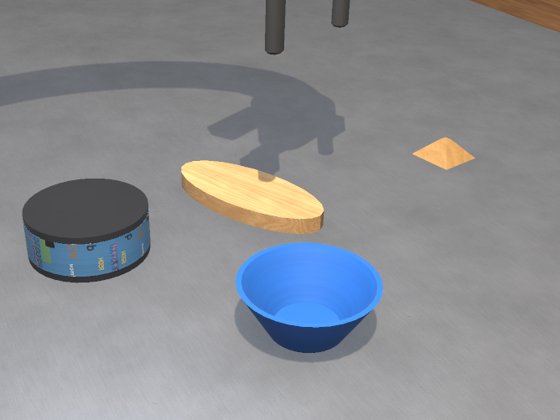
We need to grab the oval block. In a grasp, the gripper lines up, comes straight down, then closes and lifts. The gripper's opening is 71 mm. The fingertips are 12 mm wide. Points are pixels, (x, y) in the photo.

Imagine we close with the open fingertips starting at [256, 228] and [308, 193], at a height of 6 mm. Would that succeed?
Yes.
